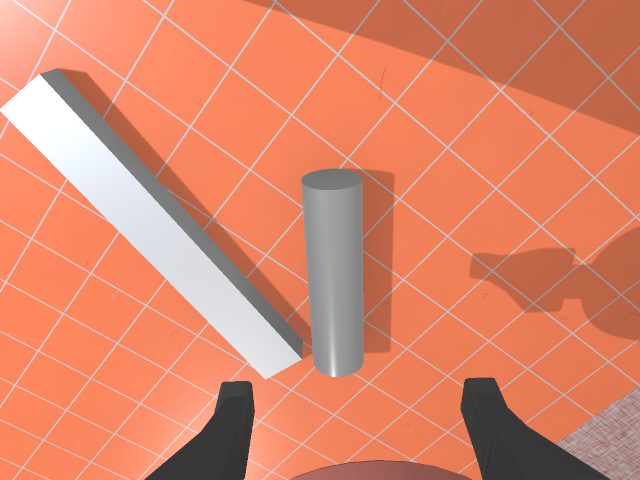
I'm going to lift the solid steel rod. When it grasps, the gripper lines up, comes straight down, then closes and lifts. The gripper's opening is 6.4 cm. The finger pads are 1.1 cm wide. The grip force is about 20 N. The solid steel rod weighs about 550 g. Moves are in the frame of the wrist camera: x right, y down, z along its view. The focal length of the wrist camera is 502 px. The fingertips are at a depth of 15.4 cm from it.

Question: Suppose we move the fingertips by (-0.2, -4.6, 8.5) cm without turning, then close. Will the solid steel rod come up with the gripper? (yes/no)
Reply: no
